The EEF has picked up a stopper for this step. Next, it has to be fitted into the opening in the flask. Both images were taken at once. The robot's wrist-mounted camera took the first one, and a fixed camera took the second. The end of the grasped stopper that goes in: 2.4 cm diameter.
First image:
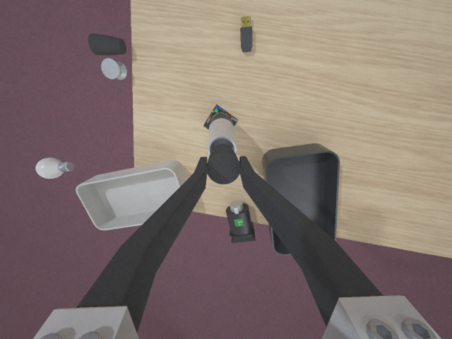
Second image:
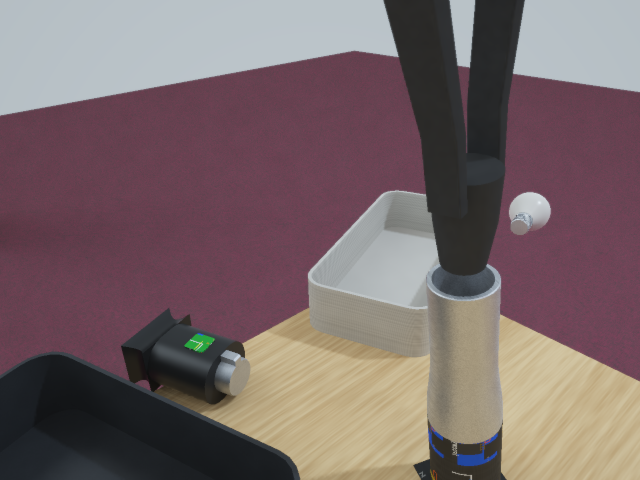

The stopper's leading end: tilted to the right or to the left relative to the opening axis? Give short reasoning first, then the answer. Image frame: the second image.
Leading end at [462, 261]
30 mm back along its center line: [465, 194]
If it were straight, that would be at [462, 192]
The difference has a component of 3.8 px to the right
At about 2.88 px/mm, that's 3.8 / 2.88 = 1.3 mm
Its back end leans asin(1.3 / 30) = 2° that way, so its leading end points to the left
Final answer: Left

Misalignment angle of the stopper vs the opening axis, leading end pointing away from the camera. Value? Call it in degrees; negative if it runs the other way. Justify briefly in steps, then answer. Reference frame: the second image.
If it were straight, the stopper would be seen about 56° from end-on
It's seen about 54° from end-on
Its back end leans 56 - 54 = 2° nearer to the camera, so its leading end points further from the camera
Final answer: 2

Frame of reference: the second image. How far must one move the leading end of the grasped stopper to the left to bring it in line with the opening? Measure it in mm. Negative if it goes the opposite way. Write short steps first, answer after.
Leading end at [462, 261], opening at [462, 278]
Gap along the axis ≈ 7.8 mm
Pushed straight in, it lands at [463, 278]
Its miss has a component of 0.2 px to the right
Scale that way ≈ 2.61 px/mm
Offset = 0.2 / 2.61 = 0.1 mm
Final answer: 0.1

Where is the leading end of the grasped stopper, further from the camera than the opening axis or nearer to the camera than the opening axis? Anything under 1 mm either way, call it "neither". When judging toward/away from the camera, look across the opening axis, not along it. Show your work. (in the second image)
The second image: leading end at [462, 261], opening at [462, 278]
The first image: leading end at [222, 153], opening at [222, 150]
Let g be the gap along the axis, d the offset away from the second image's camera, and s the offset to the right in the second image
s ≈ 0.1 mm
In the second image it looks 6.4 mm out along the axis: 0.82 g + 0.58 d = 6.4
In the first image it looks 0.0 mm across the axis (right is positive): -0.91 d - 0.43 s = 0.0
Solving: g = 7.8 mm, d = 0.0 mm
Final answer: neither
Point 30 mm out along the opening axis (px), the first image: [222, 162]
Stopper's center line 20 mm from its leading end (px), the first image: [222, 160]
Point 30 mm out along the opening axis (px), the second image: [462, 211]
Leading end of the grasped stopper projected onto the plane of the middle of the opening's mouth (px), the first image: [222, 150]
